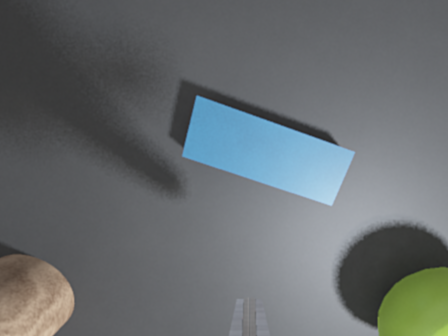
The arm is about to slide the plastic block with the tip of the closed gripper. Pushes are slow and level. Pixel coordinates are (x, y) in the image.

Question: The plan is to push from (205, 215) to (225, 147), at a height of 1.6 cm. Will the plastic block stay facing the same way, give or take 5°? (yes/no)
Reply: no
